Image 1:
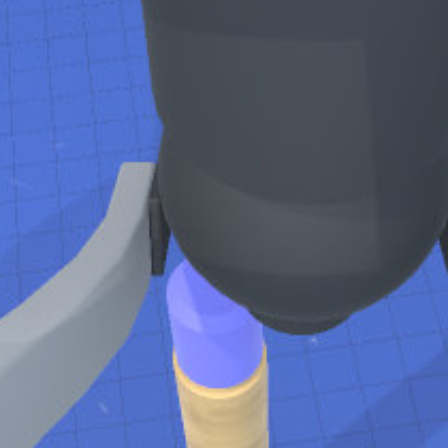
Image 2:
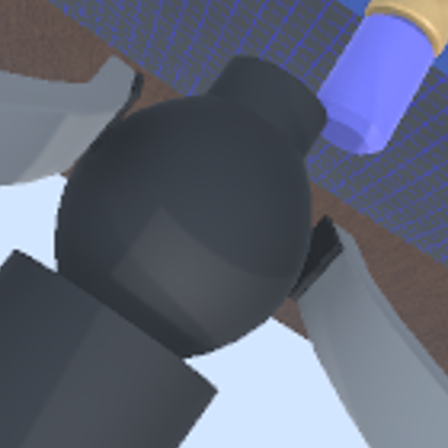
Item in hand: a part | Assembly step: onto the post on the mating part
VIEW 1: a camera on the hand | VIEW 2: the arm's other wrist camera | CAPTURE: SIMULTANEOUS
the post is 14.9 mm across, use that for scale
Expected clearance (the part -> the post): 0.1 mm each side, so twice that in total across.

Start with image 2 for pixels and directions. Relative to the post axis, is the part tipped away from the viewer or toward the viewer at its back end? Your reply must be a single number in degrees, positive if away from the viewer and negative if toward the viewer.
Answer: 1
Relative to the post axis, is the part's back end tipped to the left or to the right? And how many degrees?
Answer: left, 1 degree
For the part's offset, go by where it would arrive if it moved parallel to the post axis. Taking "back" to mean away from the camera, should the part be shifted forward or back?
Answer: back
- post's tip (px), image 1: [213, 284]
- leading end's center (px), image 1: [300, 279]
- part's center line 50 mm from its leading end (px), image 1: [311, 62]
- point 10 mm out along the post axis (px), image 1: [210, 250]
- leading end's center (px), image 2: [278, 91]
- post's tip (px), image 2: [341, 136]
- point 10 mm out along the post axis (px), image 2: [312, 183]
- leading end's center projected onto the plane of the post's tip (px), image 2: [279, 90]
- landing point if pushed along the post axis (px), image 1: [300, 280]
